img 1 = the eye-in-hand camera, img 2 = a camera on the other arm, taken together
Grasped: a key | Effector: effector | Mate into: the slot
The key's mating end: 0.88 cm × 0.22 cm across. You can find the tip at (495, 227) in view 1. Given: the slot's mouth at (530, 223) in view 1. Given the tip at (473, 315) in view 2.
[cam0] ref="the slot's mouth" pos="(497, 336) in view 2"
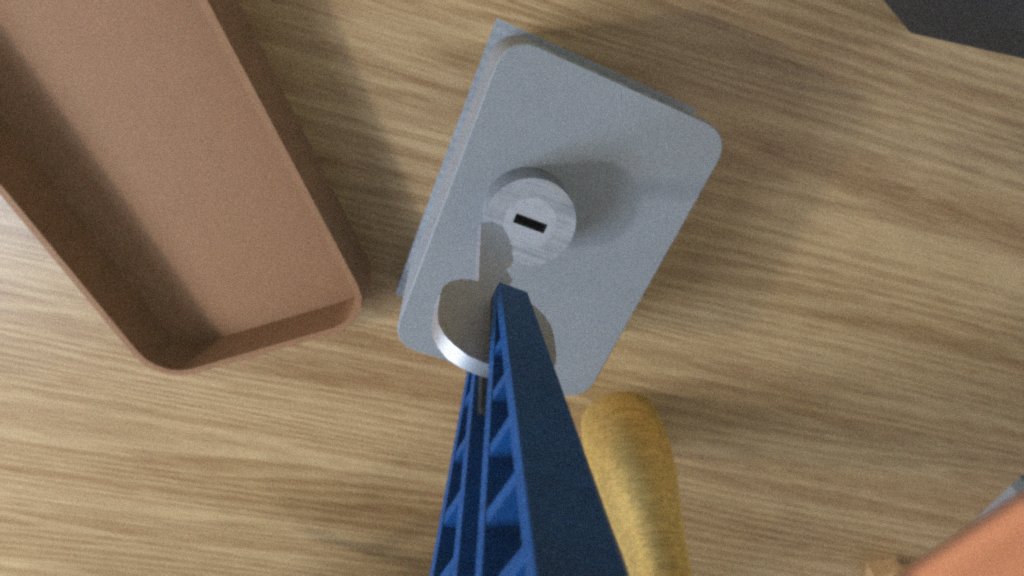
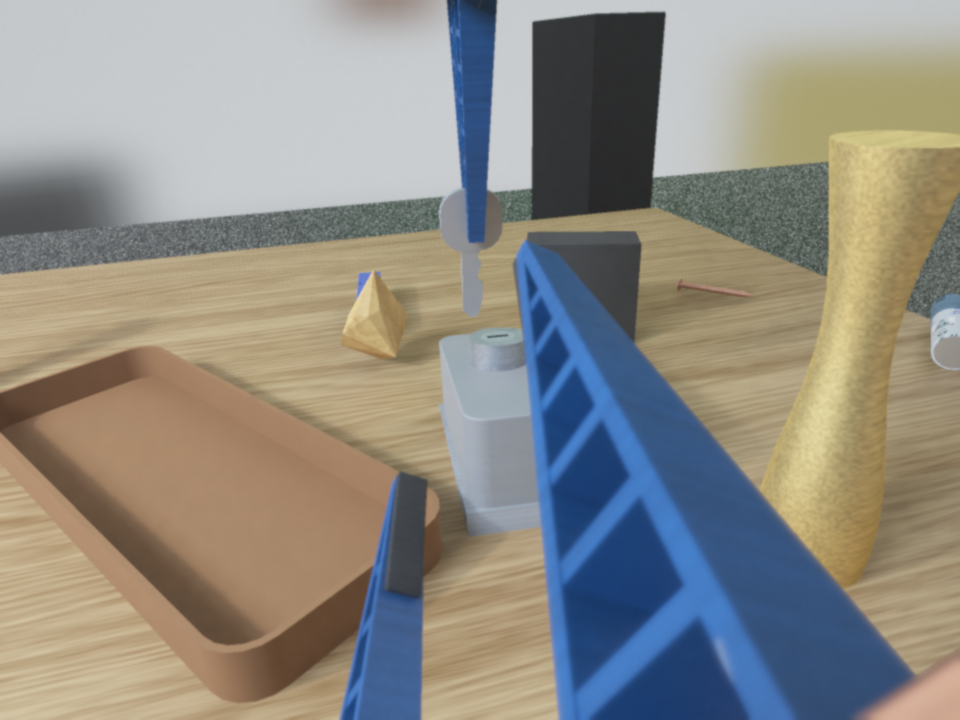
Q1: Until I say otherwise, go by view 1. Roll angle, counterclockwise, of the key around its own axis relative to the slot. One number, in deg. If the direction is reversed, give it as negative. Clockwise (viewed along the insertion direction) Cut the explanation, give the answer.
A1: -2.0

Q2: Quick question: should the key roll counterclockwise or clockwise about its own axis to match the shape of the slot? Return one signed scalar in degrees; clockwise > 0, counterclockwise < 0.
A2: -2.0

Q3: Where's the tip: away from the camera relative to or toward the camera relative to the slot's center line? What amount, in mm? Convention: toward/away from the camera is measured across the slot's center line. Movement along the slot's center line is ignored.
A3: toward, 5 mm

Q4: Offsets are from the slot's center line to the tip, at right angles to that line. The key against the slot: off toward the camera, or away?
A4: toward the camera

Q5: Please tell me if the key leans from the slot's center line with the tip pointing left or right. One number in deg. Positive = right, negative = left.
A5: 4.6

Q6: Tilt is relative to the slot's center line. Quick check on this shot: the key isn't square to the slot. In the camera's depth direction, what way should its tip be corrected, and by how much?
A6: Away from the camera, 7.5°
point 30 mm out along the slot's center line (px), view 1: (543, 267)
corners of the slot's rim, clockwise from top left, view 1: (516, 213), (547, 224), (543, 233), (512, 222)
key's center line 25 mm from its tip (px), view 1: (495, 281)
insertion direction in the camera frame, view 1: [-0.07, -0.44, 0.89]
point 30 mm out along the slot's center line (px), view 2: (495, 269)
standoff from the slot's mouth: 11 mm
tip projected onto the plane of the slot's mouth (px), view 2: (474, 339)
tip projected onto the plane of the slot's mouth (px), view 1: (493, 213)

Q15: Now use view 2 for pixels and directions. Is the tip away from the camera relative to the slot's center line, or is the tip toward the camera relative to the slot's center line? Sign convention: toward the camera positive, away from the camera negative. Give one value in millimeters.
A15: 3

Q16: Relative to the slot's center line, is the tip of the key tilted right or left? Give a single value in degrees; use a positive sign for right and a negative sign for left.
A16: -1.8
